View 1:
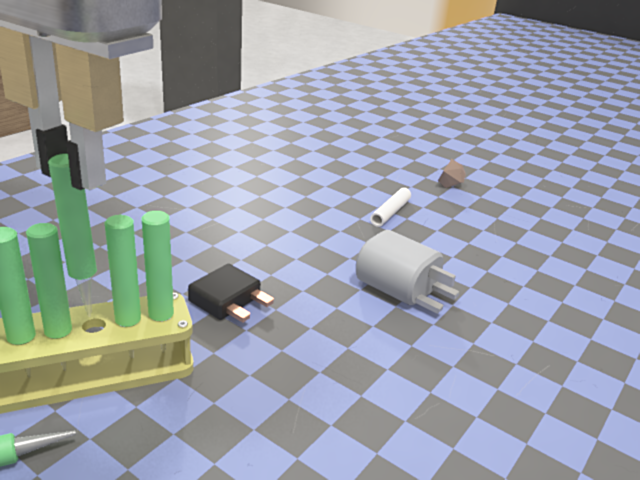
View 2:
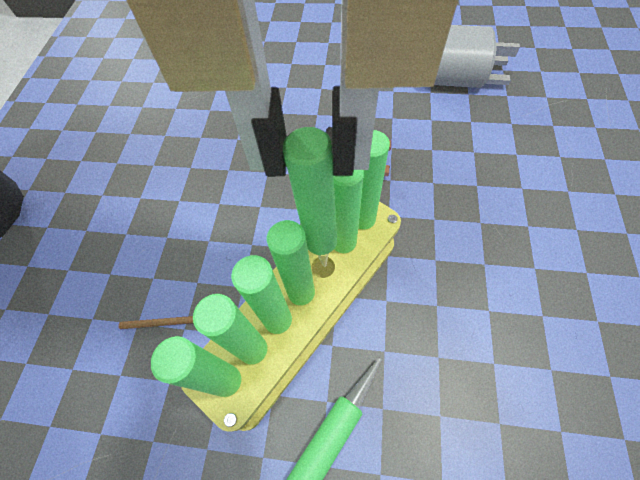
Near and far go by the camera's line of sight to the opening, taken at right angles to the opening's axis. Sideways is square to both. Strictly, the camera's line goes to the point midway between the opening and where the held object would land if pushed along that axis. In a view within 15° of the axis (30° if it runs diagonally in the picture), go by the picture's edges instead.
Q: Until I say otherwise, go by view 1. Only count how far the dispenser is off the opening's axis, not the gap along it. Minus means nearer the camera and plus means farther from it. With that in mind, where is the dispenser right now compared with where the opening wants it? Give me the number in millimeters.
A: -3 mm

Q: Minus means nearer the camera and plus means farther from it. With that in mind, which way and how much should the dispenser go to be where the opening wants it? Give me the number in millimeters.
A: +3 mm

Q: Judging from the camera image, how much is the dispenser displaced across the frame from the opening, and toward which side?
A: 2 mm toward the left

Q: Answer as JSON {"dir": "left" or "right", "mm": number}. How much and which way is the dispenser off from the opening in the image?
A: {"dir": "left", "mm": 2}
